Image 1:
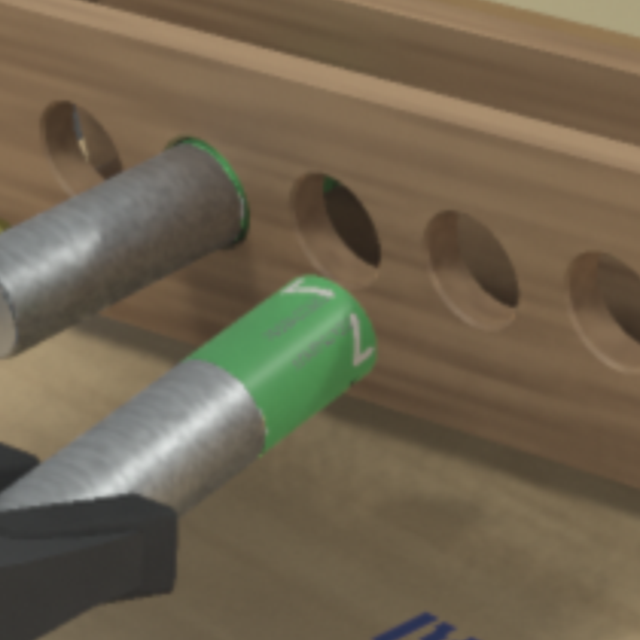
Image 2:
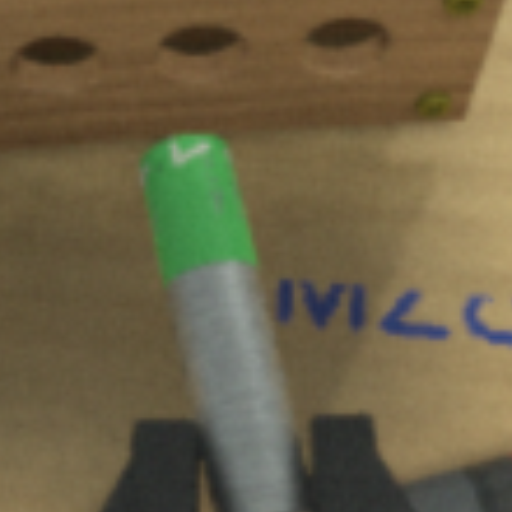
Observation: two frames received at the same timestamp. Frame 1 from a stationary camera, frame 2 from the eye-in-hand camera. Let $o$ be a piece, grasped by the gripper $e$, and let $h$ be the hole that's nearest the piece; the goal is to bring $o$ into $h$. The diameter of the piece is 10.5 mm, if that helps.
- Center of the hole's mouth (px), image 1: (470, 271)
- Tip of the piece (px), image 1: (331, 326)
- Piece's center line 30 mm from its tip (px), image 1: (112, 491)
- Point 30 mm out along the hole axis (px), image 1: (229, 408)
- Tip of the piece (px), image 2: (183, 156)
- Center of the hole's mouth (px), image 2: (201, 55)
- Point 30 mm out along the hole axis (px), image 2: (220, 275)
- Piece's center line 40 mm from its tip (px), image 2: (260, 490)
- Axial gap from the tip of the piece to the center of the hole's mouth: 14.6 mm
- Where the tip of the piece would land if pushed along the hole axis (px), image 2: (176, 55)
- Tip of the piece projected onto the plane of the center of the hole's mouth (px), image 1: (445, 261)
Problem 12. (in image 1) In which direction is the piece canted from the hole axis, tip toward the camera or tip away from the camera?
Away
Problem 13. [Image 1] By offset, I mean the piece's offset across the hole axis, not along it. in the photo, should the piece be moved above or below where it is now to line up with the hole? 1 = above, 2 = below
2
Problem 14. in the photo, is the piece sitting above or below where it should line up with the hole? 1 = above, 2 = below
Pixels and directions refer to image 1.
1
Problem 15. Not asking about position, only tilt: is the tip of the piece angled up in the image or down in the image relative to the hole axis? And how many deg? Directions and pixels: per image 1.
Up, 6°
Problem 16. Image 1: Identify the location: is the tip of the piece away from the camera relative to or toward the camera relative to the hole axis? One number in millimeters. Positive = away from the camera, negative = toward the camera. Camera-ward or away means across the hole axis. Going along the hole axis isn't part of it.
+2.5
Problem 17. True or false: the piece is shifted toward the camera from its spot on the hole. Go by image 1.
False
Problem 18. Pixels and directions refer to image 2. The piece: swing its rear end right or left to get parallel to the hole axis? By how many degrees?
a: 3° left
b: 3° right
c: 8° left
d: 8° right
c
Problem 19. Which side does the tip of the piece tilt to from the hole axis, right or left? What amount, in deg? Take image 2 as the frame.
Left, 8°
